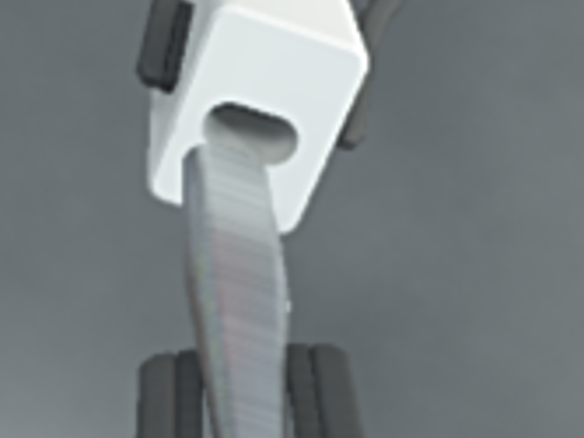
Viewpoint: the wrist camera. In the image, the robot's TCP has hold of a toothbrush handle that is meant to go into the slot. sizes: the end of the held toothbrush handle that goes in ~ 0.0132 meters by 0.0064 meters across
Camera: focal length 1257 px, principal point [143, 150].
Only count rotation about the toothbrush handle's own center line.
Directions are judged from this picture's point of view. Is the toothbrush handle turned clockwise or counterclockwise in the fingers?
clockwise

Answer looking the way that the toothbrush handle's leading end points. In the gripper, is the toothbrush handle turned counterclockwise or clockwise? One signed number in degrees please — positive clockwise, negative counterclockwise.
25.4

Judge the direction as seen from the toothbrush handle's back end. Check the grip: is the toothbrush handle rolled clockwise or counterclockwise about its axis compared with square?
clockwise

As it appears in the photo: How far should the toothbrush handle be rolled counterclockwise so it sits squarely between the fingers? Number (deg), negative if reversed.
25.4
